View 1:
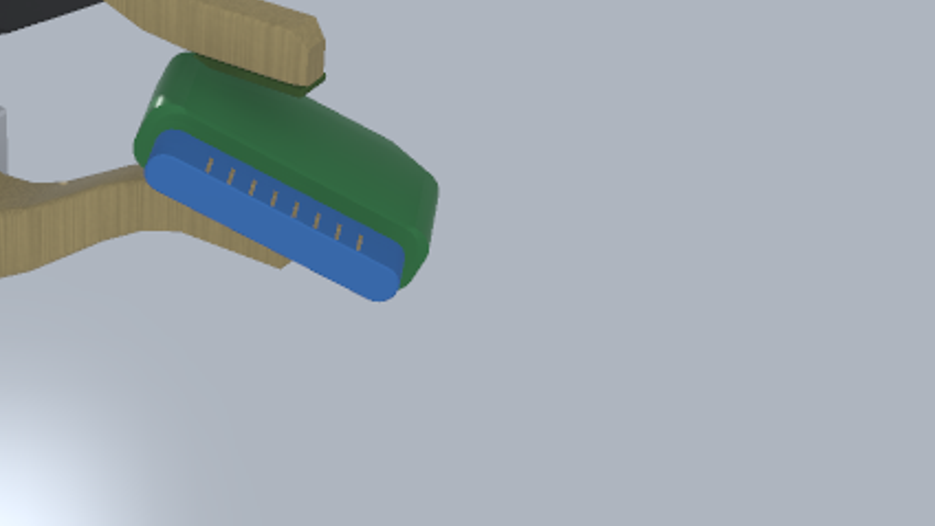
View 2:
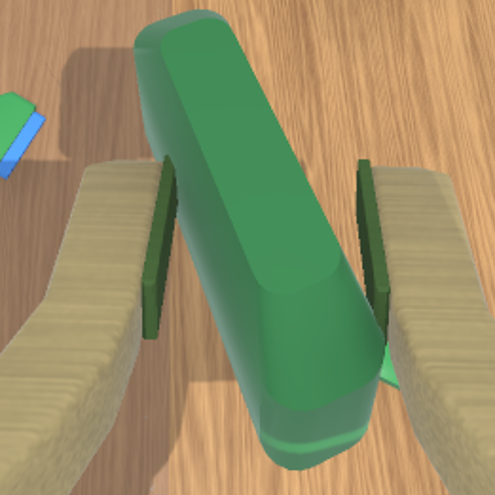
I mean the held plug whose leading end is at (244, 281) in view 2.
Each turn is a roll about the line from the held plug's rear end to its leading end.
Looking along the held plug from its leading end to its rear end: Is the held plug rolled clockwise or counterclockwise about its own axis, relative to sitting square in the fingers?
Clockwise

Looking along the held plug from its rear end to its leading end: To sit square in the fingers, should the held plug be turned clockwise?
Yes

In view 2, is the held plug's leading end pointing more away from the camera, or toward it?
Away
